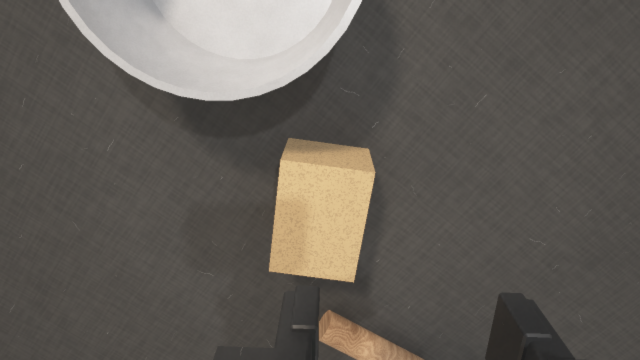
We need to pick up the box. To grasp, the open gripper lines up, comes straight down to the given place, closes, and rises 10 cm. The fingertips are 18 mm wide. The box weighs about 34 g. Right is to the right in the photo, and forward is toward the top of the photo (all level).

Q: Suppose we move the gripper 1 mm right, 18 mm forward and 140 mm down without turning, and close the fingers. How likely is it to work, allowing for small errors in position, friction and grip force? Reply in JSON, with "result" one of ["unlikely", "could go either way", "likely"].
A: {"result": "unlikely"}

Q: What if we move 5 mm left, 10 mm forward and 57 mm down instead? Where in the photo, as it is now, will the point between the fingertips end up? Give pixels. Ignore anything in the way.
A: (368, 195)

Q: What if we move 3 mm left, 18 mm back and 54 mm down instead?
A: (371, 264)
